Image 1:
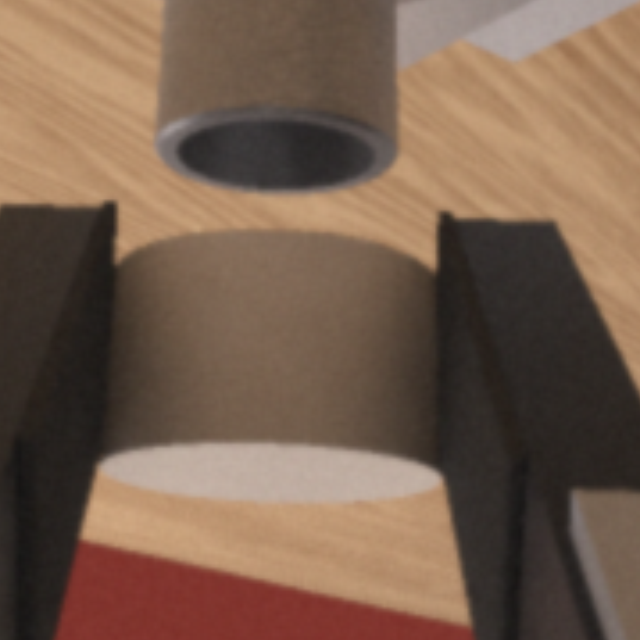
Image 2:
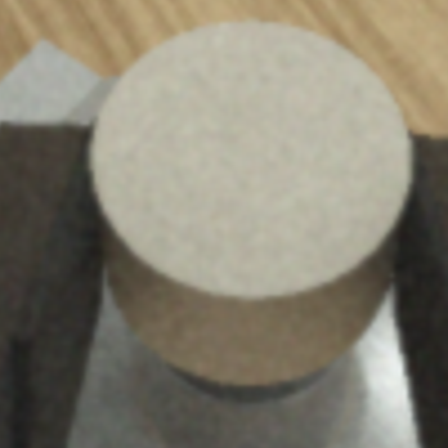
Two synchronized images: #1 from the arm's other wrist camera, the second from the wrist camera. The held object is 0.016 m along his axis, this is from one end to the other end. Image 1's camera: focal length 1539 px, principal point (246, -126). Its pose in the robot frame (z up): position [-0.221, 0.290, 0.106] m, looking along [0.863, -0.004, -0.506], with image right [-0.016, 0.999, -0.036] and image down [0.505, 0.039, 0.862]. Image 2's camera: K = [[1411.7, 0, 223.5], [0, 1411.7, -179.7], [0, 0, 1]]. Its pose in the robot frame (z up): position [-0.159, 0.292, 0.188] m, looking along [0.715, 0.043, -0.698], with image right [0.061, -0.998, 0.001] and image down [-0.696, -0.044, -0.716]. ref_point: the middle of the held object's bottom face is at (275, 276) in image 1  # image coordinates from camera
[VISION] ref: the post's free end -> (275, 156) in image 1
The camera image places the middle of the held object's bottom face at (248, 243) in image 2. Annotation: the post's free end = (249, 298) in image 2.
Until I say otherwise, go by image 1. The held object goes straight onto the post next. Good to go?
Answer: Yes. It's lined up and straight, so guide it straight on.
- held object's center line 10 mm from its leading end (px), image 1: (272, 400)
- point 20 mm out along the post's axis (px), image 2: (252, 187)
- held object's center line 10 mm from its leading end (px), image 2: (250, 184)
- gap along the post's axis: 10.5 mm
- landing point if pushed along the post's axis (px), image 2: (247, 298)
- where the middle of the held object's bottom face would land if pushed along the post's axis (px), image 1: (278, 156)
